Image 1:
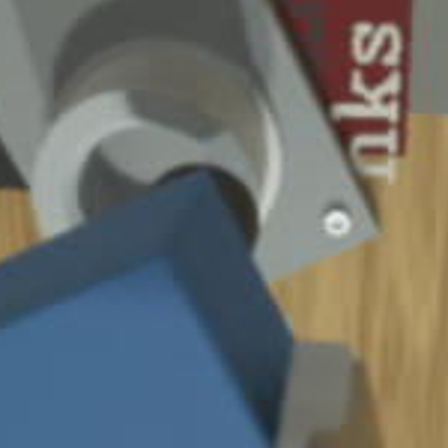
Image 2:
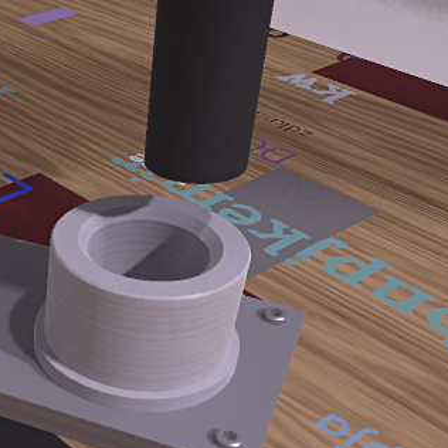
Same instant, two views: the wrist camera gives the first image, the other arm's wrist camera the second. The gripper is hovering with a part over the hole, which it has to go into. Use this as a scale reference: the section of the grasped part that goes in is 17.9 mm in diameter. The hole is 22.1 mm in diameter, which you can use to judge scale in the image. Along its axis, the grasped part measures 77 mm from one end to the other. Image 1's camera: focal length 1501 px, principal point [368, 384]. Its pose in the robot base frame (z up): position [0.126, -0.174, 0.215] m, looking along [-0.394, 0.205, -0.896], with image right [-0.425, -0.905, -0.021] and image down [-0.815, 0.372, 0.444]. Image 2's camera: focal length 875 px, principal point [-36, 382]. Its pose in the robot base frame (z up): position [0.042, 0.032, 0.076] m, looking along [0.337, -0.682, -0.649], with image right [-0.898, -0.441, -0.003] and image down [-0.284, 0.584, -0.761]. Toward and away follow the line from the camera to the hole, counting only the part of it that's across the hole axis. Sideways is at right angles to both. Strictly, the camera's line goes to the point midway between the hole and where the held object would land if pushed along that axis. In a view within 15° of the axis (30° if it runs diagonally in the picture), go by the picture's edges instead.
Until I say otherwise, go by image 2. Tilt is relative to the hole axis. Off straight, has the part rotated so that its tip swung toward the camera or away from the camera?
Toward the camera
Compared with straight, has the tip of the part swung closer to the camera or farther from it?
closer
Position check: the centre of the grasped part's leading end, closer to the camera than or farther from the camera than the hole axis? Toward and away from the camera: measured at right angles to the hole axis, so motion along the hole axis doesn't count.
Farther
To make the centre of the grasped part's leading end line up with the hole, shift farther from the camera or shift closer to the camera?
Closer
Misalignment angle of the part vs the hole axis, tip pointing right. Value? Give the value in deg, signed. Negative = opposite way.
3
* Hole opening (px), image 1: [144, 198]
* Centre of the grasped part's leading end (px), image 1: [200, 221]
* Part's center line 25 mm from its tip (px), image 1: [176, 274]
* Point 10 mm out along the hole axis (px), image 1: [134, 220]
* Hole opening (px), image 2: [149, 241]
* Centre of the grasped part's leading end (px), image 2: [195, 162]
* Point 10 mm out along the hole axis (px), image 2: [157, 191]
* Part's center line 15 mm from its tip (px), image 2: [205, 77]
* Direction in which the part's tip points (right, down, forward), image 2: [0.05, 0.79, 0.61]
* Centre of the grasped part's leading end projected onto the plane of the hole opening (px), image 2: [184, 221]
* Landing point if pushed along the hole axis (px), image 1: [209, 194]
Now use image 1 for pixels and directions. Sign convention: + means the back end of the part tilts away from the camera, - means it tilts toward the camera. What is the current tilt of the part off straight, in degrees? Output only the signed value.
-3
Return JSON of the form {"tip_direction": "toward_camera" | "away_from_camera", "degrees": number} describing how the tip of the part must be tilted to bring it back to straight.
{"tip_direction": "toward_camera", "degrees": 3}
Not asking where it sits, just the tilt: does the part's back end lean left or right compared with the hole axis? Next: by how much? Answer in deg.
2° left
